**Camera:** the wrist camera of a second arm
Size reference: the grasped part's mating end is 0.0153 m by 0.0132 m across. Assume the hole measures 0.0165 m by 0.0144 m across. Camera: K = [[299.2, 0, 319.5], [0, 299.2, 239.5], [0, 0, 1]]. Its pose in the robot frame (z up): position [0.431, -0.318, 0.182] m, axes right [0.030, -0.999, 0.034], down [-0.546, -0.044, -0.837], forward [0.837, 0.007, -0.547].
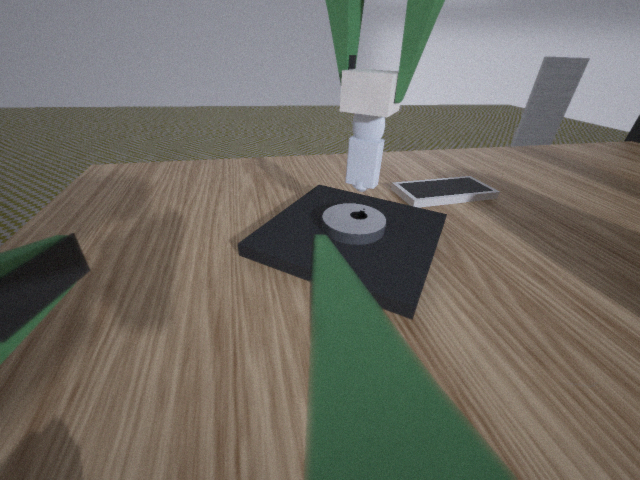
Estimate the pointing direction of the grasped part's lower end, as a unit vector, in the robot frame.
[0.00, 0.00, -1.00]

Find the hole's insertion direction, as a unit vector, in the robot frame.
[0.00, 0.00, -1.00]

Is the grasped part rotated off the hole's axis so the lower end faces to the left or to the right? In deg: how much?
0°

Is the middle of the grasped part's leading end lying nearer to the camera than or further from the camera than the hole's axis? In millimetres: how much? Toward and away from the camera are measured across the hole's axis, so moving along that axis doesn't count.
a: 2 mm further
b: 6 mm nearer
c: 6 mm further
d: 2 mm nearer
b

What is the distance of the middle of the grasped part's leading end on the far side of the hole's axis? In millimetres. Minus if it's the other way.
-6

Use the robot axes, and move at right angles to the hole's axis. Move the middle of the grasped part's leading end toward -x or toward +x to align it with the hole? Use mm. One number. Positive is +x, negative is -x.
+5
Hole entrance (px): (358, 215)
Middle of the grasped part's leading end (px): (360, 190)
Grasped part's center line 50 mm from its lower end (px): (368, 120)
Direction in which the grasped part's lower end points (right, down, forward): [-0.03, 0.84, 0.55]
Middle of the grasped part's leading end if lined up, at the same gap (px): (362, 187)
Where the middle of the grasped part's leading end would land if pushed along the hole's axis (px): (357, 218)
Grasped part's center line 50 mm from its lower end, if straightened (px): (368, 120)
